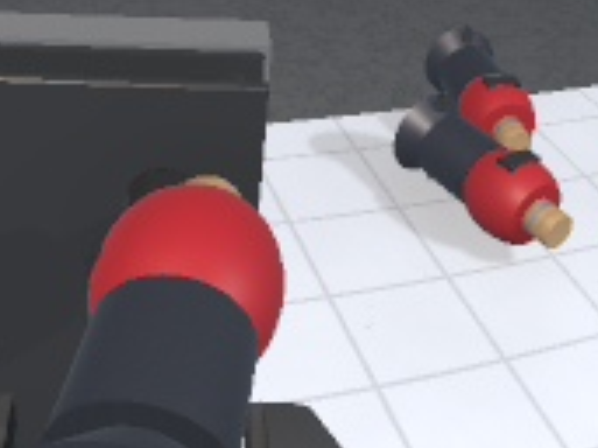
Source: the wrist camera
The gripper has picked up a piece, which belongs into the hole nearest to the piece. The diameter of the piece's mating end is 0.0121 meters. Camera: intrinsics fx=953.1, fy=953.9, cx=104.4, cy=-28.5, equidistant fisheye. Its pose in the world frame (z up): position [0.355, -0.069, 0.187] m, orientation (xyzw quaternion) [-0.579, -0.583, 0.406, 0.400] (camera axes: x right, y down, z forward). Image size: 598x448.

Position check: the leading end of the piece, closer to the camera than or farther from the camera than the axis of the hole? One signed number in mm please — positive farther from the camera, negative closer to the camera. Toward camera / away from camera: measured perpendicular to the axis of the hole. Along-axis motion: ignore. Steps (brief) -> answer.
Leading end at (209, 204), hole at (162, 200)
Gap along the axis ≈ 1.0 mm
Pushed straight in, it lands at (209, 201)
Its miss has a component of 0.7 px closer to the camera
Scale that way ≈ 4.73 px/mm
Offset = 0.7 / 4.73 = 0.1 mm
=> -0.1
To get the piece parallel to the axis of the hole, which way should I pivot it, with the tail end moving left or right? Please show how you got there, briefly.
Leading end at (209, 204)
50 mm back along its center line: (154, 406)
If it were straight, that would be at (208, 416)
The difference has a component of 54.6 px left
At about 7.72 px/mm, that's 54.6 / 7.72 = 7.1 mm
Its tail end leans asin(7.1 / 50) = 8° that way, so its leading end points right
=> Right
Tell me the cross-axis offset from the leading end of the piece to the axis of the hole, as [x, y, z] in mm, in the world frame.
[-0.7, -8.2, -0.2]
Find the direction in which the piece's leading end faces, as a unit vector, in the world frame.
[-0.97, 0.22, -0.02]
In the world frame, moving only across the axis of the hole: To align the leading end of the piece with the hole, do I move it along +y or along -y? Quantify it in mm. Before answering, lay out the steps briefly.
Move right ≈ -8.2 mm, along [0.08, 1.00, 0.01]
Move farther from the camera ≈ 0.2 mm, along [0.00, 0.01, -1.00]
y: -8.2 × 1.0 + 0.2 × 0.01 = -8.2 mm
=> 8.2 mm -y
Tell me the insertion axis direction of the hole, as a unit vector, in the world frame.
[-1.00, 0.08, 0.00]
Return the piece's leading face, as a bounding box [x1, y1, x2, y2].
[176, 175, 242, 231]
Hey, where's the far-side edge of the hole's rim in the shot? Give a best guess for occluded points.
(161, 229)
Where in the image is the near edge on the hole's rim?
(162, 170)
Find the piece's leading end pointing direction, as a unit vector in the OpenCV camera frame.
[0.23, -0.32, 0.92]
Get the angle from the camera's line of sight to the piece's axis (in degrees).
34
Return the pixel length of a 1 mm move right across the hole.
5.8
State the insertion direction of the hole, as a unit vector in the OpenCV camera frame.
[0.09, -0.35, 0.93]
